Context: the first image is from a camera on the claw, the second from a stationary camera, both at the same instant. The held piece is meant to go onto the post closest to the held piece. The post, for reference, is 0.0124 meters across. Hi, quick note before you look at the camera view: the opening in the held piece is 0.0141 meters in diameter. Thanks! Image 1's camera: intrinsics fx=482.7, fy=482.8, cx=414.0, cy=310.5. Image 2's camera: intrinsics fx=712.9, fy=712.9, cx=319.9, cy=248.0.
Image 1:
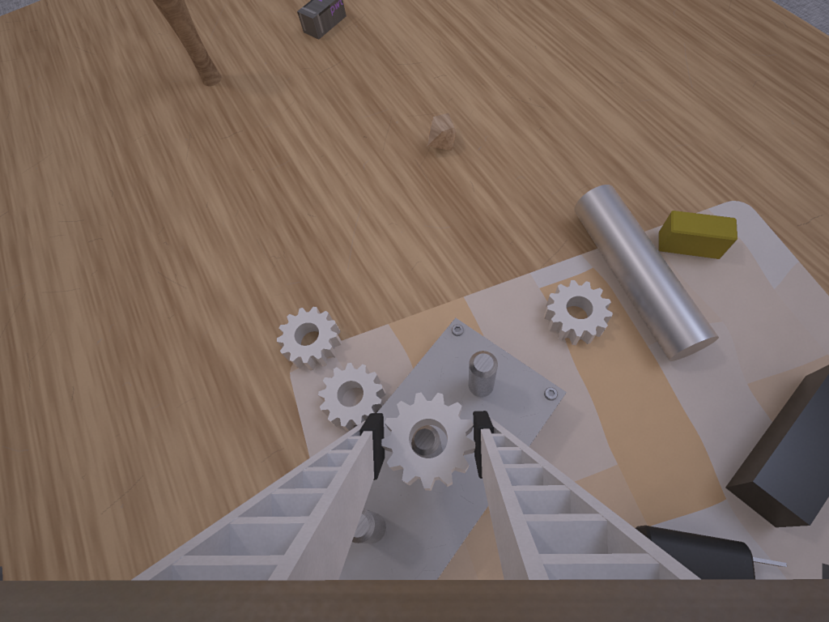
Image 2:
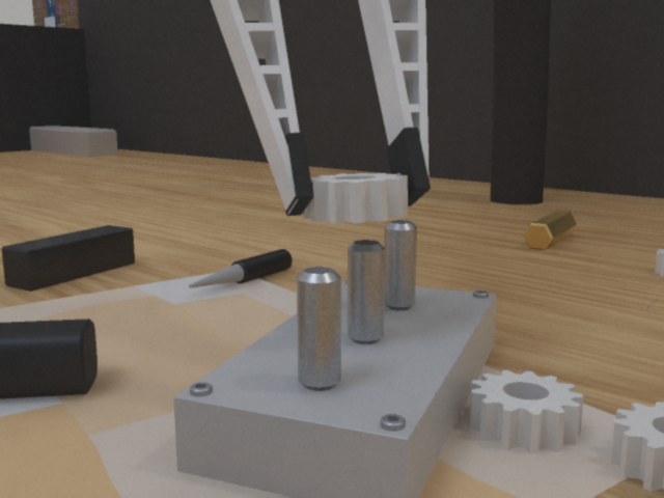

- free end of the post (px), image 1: (424, 439)
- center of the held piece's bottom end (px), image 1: (429, 443)
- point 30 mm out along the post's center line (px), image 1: (418, 422)
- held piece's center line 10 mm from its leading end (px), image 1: (428, 439)
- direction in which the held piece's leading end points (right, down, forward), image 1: [0.07, 0.40, 0.91]
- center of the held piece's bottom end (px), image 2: (355, 215)
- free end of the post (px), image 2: (366, 242)
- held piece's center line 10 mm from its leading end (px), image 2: (354, 185)
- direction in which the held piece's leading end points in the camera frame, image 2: [0.04, 0.98, 0.18]
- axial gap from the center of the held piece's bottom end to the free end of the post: 8.5 mm
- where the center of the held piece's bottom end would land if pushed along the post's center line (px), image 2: (355, 240)
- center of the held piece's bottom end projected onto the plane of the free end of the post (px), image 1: (430, 447)
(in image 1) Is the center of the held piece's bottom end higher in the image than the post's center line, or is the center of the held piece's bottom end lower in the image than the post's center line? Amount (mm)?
3.4 mm lower
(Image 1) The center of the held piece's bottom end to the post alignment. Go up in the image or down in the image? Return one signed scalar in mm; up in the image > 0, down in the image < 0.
+3.4
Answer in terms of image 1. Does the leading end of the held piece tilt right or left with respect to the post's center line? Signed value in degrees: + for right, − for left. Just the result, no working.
-1
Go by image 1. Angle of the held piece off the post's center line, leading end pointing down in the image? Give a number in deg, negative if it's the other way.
-2
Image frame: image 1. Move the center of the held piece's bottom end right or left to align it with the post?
left
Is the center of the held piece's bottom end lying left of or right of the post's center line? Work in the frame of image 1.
right
